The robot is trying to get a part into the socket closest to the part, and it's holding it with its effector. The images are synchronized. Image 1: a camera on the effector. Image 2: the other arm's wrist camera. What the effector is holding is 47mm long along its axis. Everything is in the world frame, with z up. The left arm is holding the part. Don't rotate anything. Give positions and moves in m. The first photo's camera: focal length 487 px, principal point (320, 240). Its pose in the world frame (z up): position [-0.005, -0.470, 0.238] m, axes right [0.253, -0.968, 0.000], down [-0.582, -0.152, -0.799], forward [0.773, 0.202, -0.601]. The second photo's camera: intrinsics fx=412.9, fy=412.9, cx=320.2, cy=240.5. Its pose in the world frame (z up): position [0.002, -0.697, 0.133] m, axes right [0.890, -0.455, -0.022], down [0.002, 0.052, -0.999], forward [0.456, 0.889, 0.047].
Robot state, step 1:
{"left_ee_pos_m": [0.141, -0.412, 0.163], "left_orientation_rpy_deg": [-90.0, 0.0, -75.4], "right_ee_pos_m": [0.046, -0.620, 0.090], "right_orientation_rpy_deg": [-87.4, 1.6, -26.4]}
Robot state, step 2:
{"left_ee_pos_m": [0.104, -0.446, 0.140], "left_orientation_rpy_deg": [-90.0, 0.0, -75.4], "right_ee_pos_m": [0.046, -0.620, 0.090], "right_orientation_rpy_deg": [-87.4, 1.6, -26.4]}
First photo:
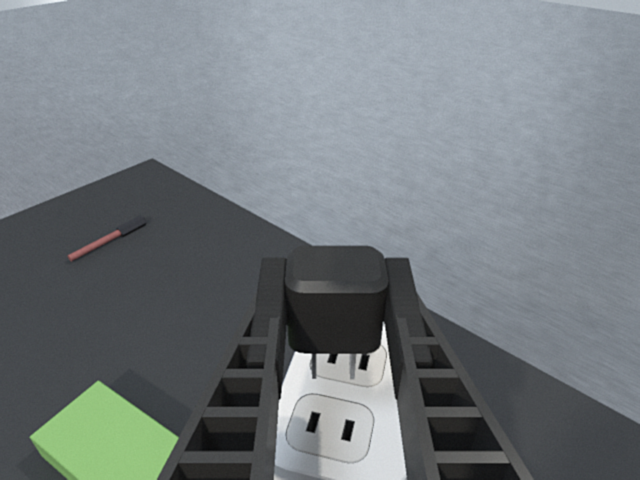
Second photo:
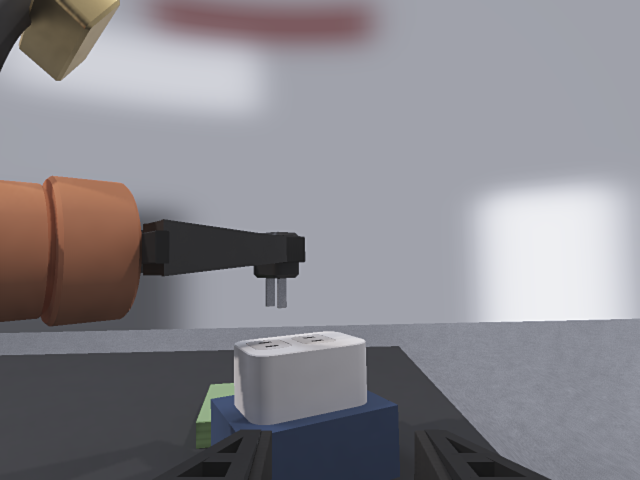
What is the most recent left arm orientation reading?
[-90.0, 0.0, -75.4]
